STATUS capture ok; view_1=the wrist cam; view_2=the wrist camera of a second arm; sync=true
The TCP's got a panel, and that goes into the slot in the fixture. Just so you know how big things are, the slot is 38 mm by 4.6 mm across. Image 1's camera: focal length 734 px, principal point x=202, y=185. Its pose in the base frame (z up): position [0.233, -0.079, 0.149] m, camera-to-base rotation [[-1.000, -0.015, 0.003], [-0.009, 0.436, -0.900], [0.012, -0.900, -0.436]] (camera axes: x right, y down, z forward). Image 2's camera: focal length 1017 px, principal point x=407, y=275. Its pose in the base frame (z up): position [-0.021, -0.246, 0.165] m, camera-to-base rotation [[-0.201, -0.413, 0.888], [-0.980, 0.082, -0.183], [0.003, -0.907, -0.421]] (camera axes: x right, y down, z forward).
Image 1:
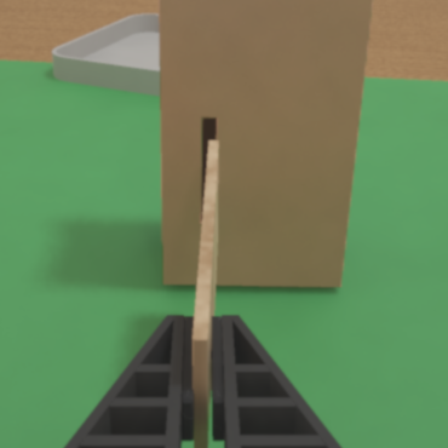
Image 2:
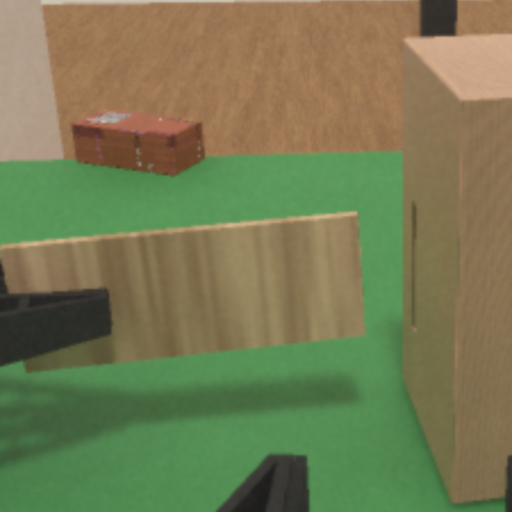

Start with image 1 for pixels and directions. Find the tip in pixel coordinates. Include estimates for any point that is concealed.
x=213, y=192
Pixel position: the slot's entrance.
x=208, y=172
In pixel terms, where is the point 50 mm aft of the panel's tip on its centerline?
x=207, y=286
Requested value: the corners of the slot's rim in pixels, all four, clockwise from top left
x=202, y=118, x=216, y=118, x=214, y=222, x=201, y=222
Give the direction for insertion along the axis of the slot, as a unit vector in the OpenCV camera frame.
[0.01, -0.44, 0.90]
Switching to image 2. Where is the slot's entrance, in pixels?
x=413, y=267
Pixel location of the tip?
x=361, y=274
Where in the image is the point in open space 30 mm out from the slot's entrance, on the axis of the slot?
x=306, y=276
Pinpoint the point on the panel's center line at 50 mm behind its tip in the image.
x=176, y=293
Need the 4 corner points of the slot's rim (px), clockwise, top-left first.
x=412, y=201, x=415, y=206, x=414, y=331, x=411, y=324
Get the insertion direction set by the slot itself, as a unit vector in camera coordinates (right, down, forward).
[0.98, -0.08, 0.18]
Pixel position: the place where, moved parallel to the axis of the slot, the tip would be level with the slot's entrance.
x=414, y=270
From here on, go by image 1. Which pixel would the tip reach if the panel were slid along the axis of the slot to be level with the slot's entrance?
x=213, y=172
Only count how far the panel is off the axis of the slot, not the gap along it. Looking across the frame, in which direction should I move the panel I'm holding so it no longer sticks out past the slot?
To the left.
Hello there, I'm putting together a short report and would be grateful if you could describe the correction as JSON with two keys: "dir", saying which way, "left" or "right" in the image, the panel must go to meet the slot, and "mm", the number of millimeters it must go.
{"dir": "left", "mm": 2}
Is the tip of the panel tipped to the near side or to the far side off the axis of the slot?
Near side
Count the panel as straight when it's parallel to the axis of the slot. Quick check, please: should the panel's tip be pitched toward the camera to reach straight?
No
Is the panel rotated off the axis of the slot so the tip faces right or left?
Right
